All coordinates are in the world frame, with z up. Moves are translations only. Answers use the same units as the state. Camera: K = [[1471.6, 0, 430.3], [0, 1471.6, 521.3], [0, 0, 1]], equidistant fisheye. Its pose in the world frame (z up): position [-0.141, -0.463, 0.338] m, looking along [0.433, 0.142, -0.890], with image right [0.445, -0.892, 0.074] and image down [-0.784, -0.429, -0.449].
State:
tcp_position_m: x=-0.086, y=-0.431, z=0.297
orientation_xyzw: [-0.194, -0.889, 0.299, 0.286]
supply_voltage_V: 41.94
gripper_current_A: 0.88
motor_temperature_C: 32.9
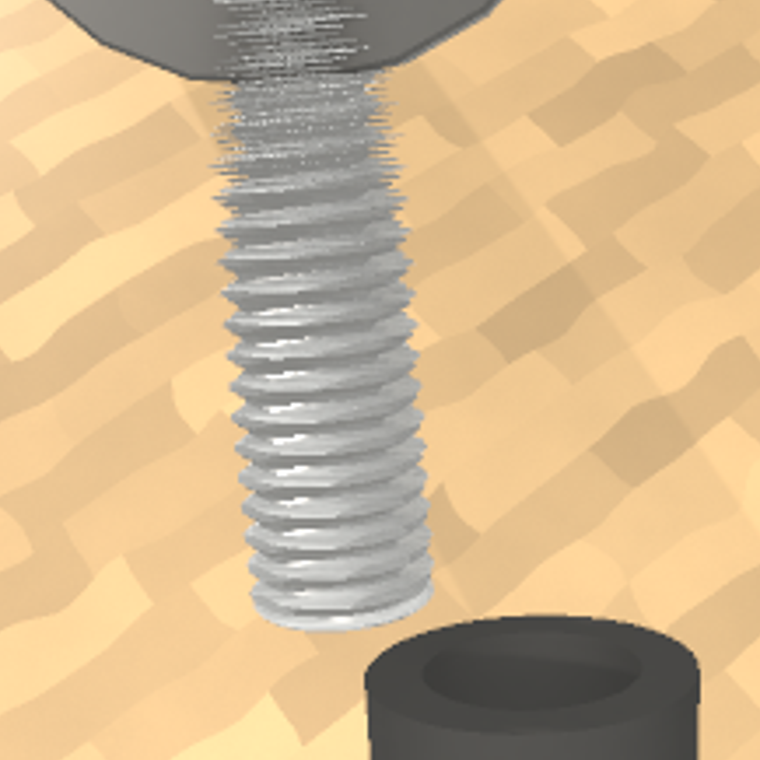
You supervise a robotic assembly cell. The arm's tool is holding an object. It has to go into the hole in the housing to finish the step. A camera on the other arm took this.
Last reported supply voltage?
41.94 V
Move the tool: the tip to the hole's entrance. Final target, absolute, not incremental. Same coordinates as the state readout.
x=-0.088, y=-0.442, z=0.306
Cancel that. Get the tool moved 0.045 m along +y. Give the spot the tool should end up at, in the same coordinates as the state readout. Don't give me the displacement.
x=-0.086, y=-0.386, z=0.297
